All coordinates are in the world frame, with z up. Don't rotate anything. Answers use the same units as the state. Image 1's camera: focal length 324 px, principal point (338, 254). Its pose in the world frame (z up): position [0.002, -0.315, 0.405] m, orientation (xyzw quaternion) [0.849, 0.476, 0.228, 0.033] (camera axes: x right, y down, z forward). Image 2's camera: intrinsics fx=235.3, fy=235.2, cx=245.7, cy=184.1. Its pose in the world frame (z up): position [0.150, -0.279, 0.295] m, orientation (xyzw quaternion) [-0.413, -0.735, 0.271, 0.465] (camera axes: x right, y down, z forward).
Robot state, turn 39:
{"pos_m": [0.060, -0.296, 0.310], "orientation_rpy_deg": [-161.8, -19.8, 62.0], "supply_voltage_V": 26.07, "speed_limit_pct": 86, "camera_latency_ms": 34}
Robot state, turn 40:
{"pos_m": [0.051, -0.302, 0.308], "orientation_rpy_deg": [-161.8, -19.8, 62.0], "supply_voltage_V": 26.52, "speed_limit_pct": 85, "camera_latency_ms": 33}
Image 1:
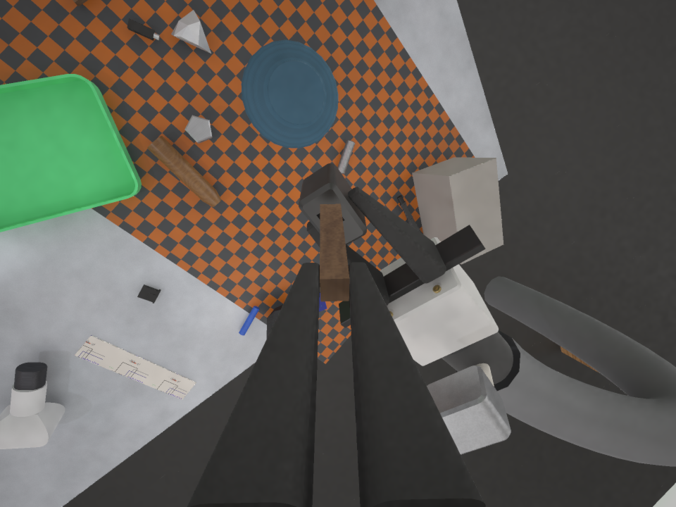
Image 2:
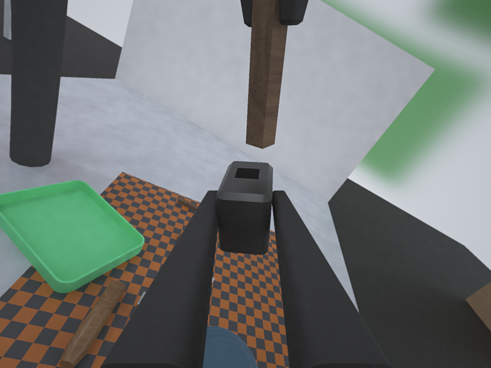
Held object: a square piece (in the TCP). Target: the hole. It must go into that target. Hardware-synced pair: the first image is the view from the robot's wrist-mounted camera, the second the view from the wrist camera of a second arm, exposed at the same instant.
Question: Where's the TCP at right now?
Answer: [0.051, -0.302, 0.308]
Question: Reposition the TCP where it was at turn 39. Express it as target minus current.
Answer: [0.009, 0.006, 0.002]
